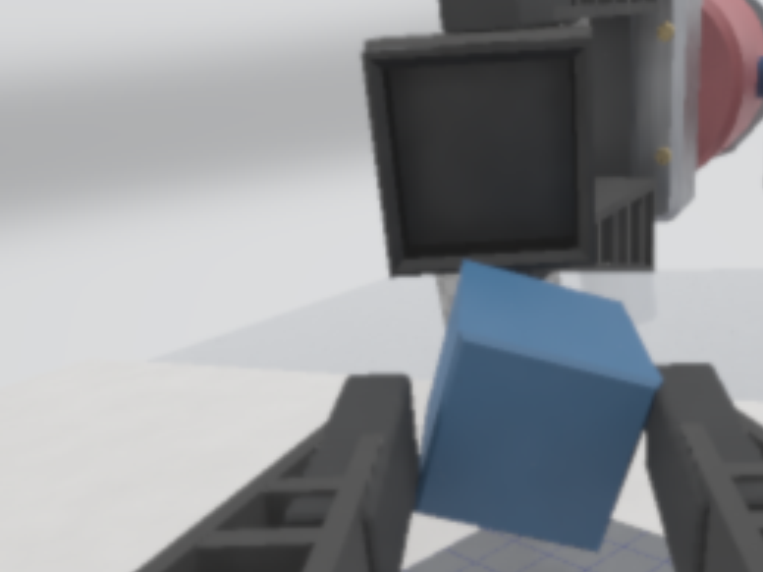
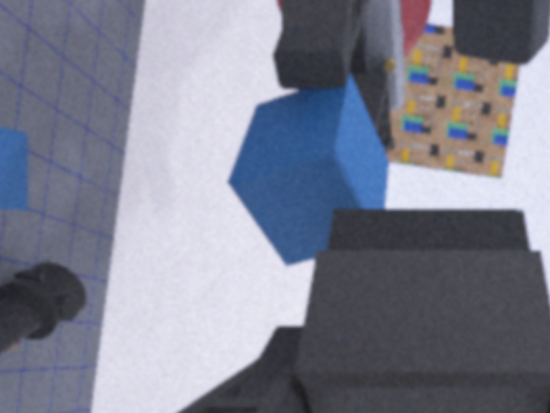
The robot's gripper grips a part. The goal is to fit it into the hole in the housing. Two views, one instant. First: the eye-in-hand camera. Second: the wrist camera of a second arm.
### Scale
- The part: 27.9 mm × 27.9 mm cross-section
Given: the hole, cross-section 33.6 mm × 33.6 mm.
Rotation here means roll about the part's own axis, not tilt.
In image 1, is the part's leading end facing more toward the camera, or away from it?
Away
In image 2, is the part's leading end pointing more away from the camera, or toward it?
Toward
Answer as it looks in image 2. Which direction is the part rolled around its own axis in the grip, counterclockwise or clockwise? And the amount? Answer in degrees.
18 deg counterclockwise
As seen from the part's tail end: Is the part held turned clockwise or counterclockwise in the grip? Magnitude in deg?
18 deg clockwise
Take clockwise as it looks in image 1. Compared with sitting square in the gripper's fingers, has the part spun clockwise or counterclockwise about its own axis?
Clockwise
